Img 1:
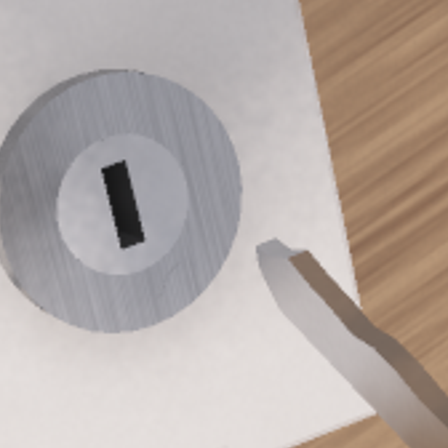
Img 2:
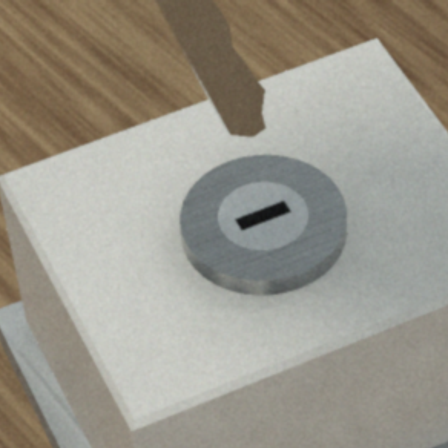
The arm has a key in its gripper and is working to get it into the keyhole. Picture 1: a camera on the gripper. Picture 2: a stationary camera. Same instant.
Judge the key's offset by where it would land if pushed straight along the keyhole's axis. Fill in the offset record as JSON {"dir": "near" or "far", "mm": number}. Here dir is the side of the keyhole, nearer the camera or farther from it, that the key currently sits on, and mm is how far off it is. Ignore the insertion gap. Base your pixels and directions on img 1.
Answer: {"dir": "far", "mm": 4}
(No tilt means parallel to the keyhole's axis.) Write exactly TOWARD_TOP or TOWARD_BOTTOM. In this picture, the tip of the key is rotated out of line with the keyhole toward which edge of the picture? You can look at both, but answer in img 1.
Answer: TOWARD_TOP
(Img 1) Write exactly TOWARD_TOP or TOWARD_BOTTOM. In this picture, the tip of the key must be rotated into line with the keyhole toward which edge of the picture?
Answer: TOWARD_BOTTOM
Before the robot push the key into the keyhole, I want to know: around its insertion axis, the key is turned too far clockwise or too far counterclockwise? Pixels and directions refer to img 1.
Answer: Too far counterclockwise
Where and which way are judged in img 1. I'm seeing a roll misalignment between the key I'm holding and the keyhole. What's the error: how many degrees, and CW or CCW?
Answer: 4° CCW
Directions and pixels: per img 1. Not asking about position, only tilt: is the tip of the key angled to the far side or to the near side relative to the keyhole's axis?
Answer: near side
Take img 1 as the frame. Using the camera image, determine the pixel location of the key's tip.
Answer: (267, 252)
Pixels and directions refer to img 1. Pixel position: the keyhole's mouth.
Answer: (123, 205)
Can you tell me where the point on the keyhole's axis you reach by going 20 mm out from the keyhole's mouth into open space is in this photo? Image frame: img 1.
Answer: (213, 239)
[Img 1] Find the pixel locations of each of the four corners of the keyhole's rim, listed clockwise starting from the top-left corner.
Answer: (100, 168), (125, 159), (145, 241), (120, 250)
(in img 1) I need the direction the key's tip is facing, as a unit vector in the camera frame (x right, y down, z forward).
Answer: [-0.32, -0.52, 0.79]
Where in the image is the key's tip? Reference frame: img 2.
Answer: (256, 129)
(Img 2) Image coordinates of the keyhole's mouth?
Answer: (263, 215)
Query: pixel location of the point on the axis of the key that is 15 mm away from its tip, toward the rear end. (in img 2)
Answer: (220, 60)
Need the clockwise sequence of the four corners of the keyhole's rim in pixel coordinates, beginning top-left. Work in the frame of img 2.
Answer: (234, 219), (284, 200), (291, 212), (241, 231)
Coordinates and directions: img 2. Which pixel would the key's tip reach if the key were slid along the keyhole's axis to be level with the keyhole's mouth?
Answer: (261, 235)
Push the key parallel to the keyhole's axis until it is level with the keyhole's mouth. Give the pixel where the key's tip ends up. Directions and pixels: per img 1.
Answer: (160, 213)
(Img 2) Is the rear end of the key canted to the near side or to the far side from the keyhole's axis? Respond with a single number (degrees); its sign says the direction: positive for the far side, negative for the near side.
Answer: -4
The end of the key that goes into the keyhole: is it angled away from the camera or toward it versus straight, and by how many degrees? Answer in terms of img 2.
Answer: Away from the camera, 4°
